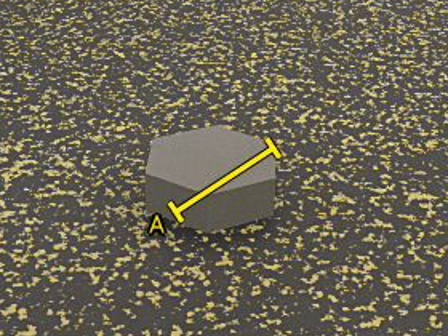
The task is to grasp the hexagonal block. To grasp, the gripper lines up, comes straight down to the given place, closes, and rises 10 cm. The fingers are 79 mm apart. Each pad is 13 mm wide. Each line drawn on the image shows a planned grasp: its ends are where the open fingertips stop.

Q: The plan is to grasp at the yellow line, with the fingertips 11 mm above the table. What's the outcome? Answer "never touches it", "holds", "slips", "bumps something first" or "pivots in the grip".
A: holds
